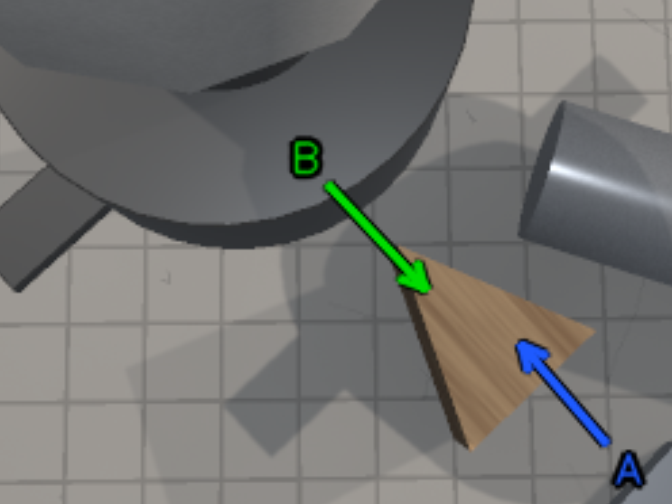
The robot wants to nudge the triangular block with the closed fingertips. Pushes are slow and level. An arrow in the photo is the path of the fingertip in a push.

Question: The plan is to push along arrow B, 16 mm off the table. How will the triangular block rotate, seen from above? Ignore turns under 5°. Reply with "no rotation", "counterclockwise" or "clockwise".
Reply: no rotation
